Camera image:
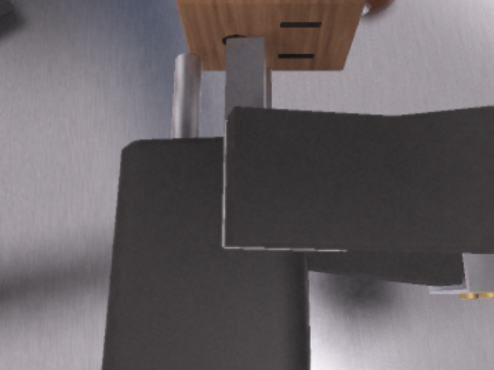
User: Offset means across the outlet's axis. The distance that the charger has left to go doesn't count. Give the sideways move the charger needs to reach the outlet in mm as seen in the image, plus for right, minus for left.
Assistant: +8.5 mm

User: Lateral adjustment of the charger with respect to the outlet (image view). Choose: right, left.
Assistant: Right

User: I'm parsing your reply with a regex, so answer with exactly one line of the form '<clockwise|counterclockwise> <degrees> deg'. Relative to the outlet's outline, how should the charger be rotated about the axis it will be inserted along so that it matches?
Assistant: clockwise 6 deg

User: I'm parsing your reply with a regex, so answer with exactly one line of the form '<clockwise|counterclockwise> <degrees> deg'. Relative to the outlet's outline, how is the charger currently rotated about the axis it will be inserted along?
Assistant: counterclockwise 6 deg
